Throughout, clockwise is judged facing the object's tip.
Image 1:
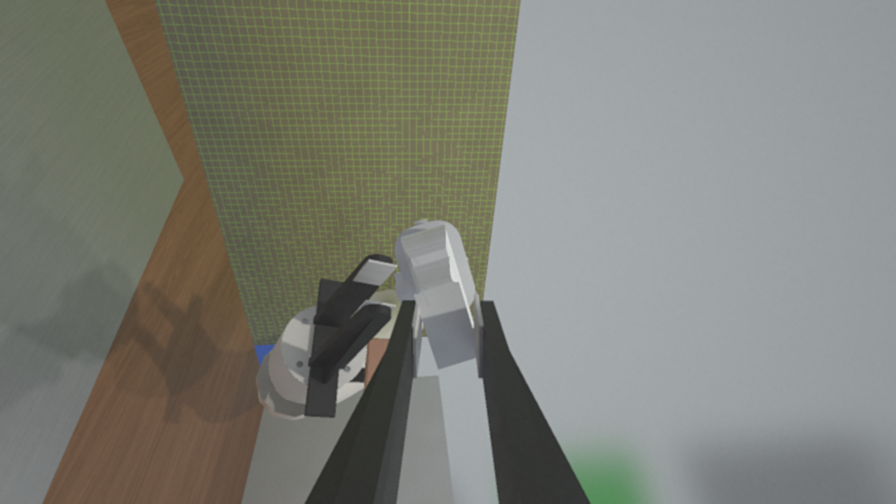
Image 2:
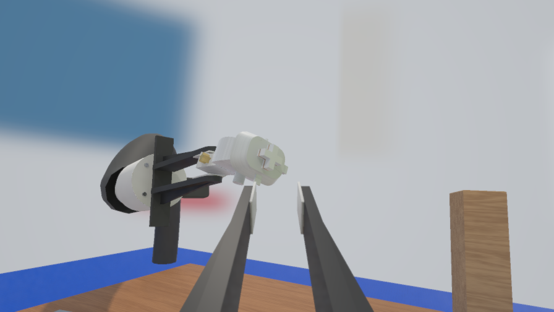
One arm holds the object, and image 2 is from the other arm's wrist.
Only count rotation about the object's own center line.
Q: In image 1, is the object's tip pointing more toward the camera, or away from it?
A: Away
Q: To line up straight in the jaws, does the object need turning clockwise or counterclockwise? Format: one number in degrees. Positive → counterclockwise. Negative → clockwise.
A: 16
